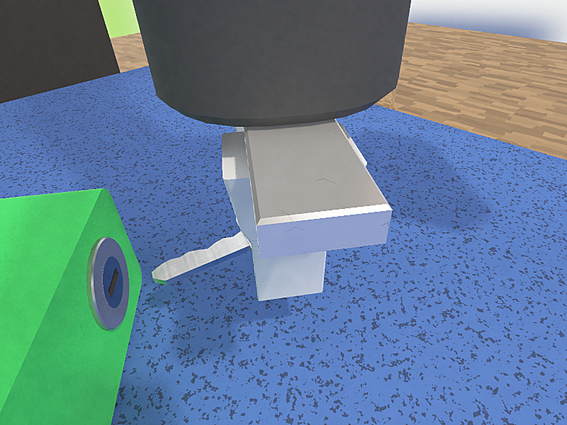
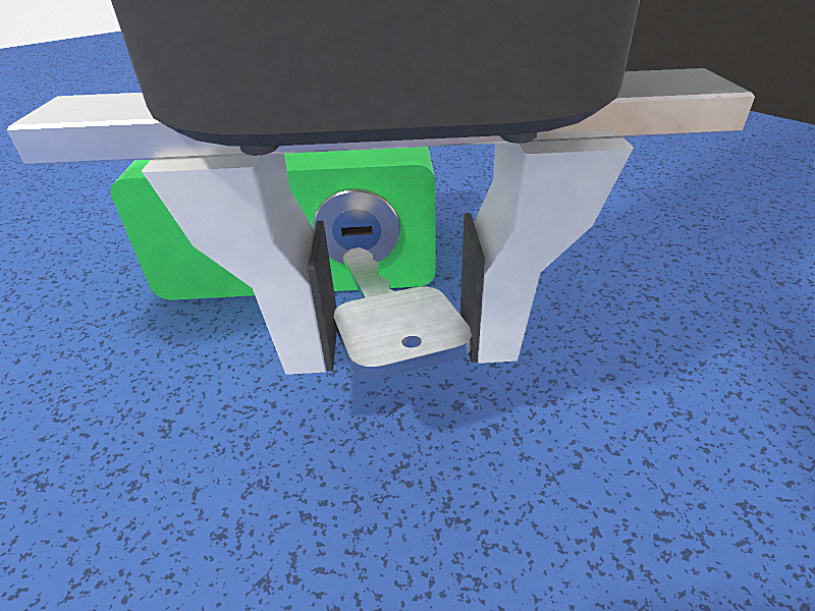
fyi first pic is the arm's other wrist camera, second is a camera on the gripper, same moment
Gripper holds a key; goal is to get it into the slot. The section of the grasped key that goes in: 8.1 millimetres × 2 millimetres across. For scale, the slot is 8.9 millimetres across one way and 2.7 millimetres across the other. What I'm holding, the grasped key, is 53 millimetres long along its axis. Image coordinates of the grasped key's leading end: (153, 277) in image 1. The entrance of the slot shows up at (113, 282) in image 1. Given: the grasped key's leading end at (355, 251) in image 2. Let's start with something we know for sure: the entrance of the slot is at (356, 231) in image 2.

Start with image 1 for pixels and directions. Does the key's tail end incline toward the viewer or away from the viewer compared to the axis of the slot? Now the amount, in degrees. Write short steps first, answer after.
If it were straight, the key would be seen about 75° from end-on
It's seen about 81° from end-on
Its tail end leans 81 - 75 = 6° away from the viewer, so its tip points toward the viewer
=> away, 6 degrees
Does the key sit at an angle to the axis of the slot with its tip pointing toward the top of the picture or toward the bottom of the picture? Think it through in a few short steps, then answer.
Tip at (153, 277)
20 mm back along its center line: (221, 249)
If it were straight, that would be at (225, 268)
The difference has a component of 19.3 px toward the top of the picture
At about 3.49 px/mm, that's 19.3 / 3.49 = 5.5 mm
Its tail end leans asin(5.5 / 20) = 16° that way, so its tip points toward the bottom of the picture
=> down
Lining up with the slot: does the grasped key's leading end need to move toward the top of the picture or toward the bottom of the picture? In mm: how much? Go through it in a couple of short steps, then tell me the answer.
Tip at (153, 277), slot at (113, 282)
Gap along the axis ≈ 10.7 mm
Pushed straight in, it lands at (113, 282)
Its miss has a component of 0.5 px toward the bottom of the picture
Scale that way ≈ 3.68 px/mm
Offset = 0.5 / 3.68 = 0.1 mm
=> up, 0.1 mm
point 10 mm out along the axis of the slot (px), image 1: (150, 277)
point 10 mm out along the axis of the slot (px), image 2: (355, 249)
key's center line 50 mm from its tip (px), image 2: (416, 354)
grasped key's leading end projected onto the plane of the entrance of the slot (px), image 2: (356, 231)
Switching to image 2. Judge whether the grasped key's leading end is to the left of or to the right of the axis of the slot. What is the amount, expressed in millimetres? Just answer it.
0.0 mm
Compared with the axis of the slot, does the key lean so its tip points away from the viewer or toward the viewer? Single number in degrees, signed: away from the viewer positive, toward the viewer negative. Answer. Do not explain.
9
